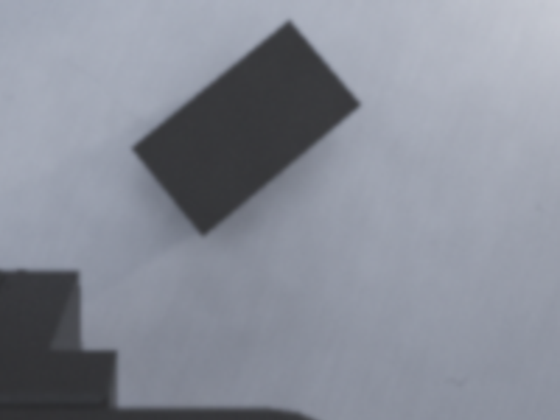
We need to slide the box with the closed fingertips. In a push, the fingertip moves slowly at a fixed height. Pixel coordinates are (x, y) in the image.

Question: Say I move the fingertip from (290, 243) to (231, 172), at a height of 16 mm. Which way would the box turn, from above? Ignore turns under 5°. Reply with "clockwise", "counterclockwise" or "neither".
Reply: clockwise
